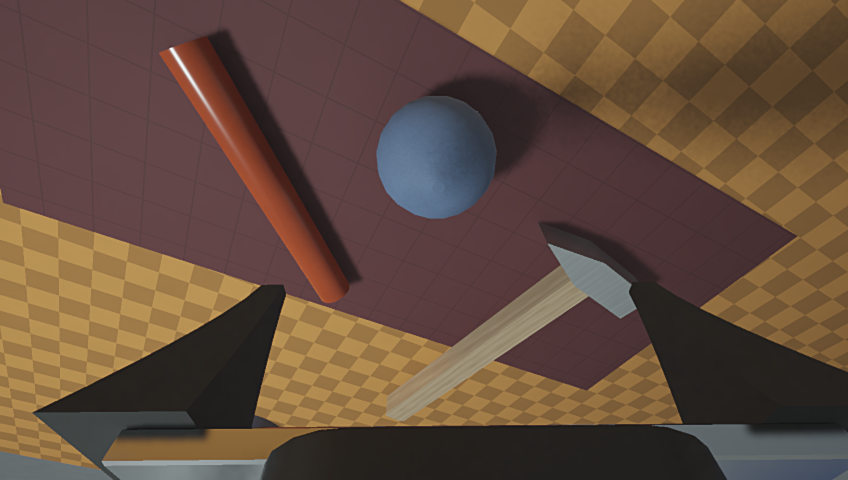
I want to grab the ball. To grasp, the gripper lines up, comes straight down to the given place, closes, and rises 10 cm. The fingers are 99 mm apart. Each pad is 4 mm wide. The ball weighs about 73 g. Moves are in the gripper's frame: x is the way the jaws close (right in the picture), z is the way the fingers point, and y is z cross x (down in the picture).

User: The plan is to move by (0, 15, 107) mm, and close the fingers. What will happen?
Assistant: It's held firmly, and lifts cleanly.
